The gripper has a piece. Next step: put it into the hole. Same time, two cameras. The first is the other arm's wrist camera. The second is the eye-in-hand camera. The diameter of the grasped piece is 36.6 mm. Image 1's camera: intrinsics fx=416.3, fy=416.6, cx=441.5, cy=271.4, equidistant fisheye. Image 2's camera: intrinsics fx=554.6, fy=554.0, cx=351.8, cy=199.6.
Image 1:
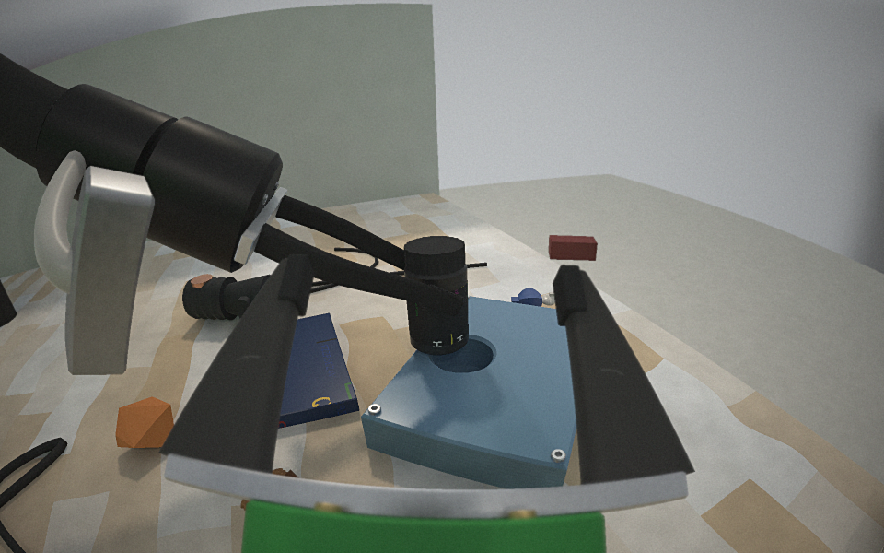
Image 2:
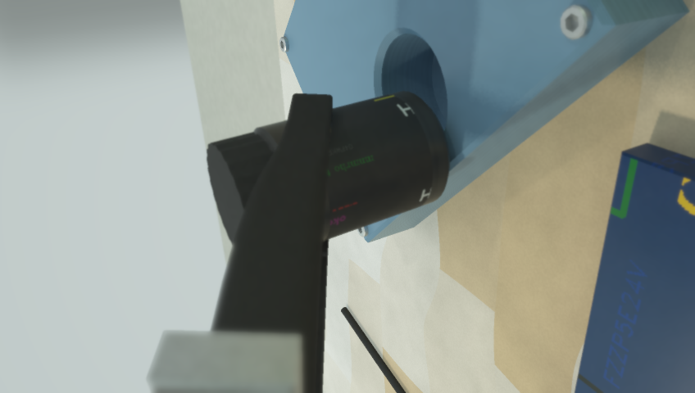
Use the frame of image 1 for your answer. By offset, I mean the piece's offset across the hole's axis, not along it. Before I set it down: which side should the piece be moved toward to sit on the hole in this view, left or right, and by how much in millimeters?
Right, 14.1 millimeters
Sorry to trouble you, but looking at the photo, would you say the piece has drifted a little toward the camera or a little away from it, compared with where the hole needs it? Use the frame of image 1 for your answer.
away
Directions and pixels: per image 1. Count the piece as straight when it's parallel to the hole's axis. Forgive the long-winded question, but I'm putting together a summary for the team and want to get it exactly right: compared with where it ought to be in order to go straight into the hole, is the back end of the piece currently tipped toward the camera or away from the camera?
Away
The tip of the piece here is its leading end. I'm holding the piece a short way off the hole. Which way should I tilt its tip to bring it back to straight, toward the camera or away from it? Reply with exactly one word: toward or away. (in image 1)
away
